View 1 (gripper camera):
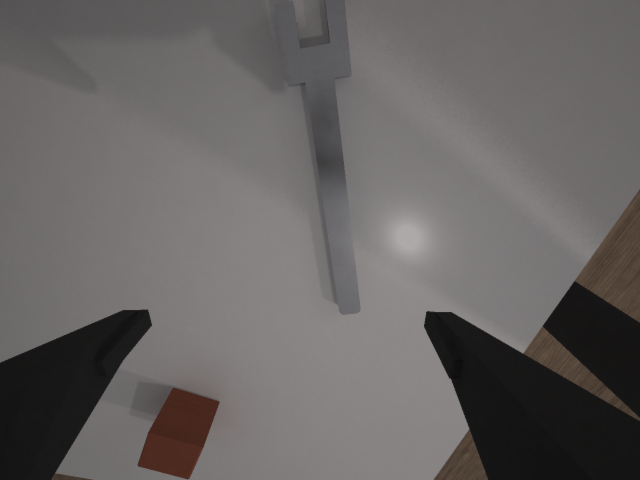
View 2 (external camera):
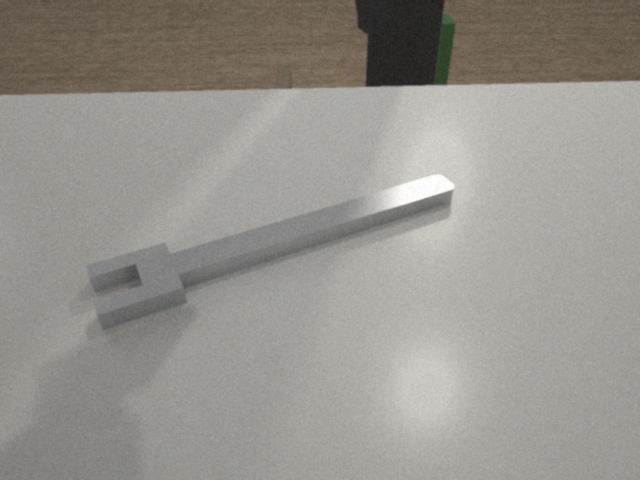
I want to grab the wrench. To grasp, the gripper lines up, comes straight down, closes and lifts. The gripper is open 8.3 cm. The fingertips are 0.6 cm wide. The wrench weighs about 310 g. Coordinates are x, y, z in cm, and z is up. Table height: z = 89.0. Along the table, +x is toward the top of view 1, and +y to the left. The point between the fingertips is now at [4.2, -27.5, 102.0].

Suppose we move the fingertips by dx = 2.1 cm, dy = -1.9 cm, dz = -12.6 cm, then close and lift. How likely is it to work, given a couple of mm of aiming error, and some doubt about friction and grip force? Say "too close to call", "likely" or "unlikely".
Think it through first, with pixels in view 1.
Open fingertips: [272, 174] and [396, 175]
Their height above the table: 0.4 cm
Way in: clear.
The fingers overlap it by 0.6 cm from their tips.
Width at the pads: 1.7 cm
Once gripped, the pads press on it about 10° from head-on.
Weight: about 310 g
Center of mass: [331, 171], 0.3 cm horizontally from the middle of where it's gripped
The pads can hold that.
Answer: likely

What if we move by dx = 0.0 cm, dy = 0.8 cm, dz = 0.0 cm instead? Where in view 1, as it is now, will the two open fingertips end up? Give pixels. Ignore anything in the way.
[124, 316] and [398, 318]

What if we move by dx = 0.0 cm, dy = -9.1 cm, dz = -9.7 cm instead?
[385, 218] and [523, 218]

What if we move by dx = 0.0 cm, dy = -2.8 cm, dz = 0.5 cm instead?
[239, 328] and [529, 330]

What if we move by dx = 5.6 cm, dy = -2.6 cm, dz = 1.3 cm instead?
[189, 119] and [624, 121]

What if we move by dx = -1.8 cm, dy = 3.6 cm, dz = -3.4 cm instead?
[120, 301] and [311, 302]

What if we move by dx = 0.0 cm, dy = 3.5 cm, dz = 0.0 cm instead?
[37, 316] and [309, 318]

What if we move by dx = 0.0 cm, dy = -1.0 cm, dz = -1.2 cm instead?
[198, 294] and [441, 296]

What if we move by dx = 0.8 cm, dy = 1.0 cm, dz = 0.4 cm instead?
[102, 302] and [397, 303]
